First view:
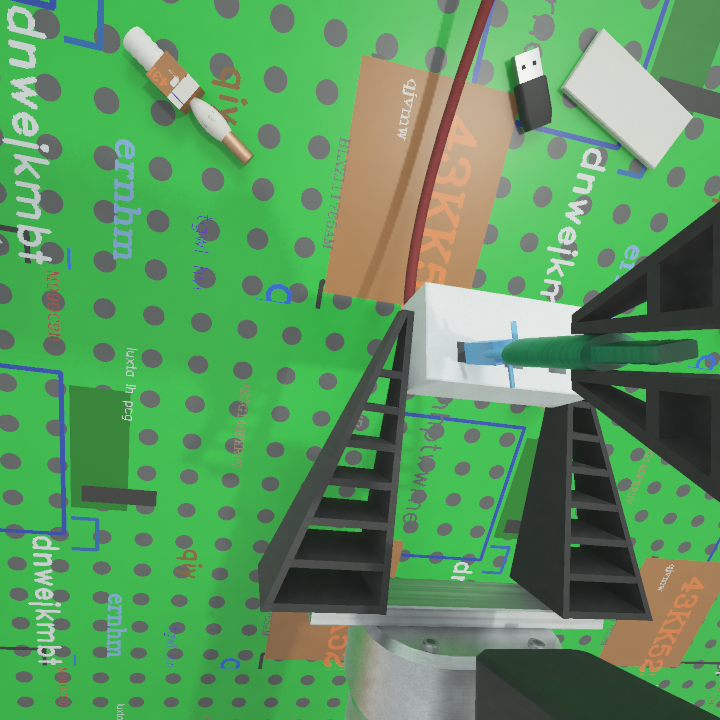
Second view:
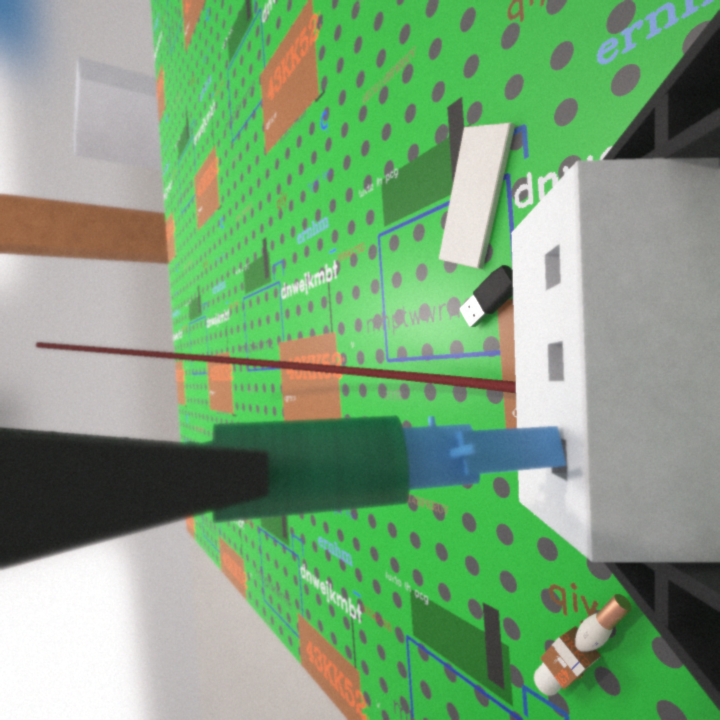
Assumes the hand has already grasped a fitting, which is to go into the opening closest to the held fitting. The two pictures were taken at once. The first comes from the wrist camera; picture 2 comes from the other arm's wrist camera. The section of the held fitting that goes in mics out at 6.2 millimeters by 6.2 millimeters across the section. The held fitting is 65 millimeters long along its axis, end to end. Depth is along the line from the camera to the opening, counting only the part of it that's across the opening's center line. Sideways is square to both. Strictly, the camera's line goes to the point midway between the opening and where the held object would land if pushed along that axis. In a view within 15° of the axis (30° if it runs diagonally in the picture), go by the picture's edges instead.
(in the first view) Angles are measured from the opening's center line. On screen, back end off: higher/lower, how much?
Lower, 14°
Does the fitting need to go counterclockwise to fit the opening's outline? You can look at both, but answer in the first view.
No
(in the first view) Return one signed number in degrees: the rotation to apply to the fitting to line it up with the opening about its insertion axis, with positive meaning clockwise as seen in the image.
14
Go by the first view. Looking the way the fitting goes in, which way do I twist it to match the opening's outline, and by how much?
Clockwise, 14°
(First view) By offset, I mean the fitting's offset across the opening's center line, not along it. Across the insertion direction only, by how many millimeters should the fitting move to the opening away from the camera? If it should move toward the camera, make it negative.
-1 mm
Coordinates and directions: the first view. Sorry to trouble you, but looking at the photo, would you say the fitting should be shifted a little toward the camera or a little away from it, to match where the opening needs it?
toward
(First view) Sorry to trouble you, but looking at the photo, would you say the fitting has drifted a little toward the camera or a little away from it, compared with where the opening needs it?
away
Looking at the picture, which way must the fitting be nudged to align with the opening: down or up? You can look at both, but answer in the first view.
Up
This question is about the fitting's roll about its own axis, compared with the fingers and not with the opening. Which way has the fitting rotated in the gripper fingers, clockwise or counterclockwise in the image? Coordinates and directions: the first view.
Counterclockwise
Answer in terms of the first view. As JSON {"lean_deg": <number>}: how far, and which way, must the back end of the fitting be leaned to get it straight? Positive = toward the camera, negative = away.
{"lean_deg": -10}
